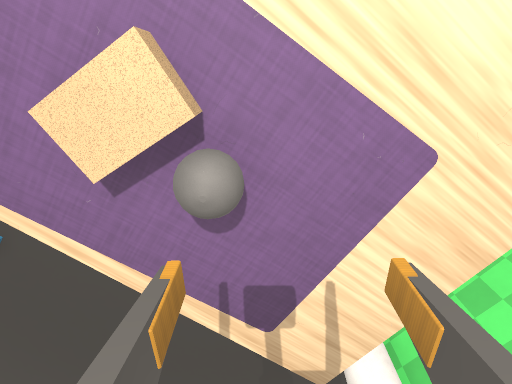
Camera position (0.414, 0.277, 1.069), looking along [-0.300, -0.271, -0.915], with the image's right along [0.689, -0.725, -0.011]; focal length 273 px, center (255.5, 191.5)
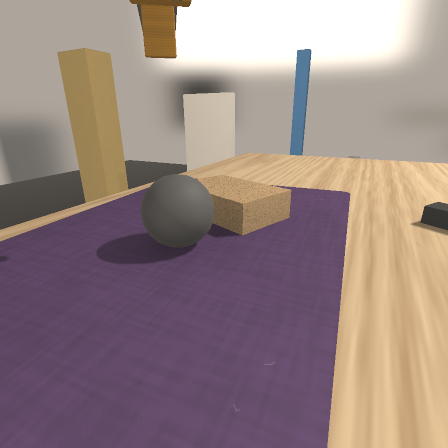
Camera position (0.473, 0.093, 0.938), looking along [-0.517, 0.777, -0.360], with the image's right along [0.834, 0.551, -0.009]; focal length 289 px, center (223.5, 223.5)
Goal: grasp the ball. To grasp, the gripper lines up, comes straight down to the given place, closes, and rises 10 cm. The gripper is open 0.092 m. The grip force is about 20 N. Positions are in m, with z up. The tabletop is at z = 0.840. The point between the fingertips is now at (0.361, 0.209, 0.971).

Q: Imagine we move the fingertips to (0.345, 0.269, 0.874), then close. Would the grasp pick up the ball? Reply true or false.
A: false
